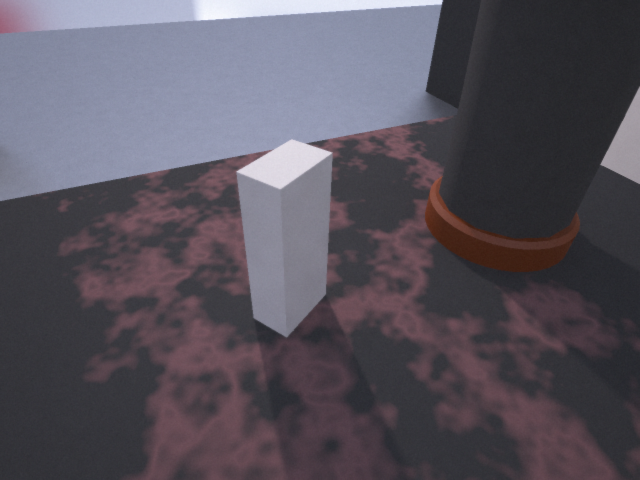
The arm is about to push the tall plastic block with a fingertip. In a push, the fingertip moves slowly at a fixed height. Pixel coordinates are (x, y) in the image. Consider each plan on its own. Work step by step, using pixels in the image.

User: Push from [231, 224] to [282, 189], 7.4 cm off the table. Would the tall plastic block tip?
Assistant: Center of mass: [289, 244]
The push is 7.4 cm up, and the edge of the base is 1.7 cm past the center of mass.
Tipping takes table friction over about 0.2, and most tables have more.
Answer: Yes

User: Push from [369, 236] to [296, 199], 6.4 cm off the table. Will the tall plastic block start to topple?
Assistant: Center of mass: [289, 244]
The push is 6.4 cm up, and the edge of the base is 1.0 cm past the center of mass.
Tipping takes table friction over about 0.2, and most tables have more.
Answer: Yes.
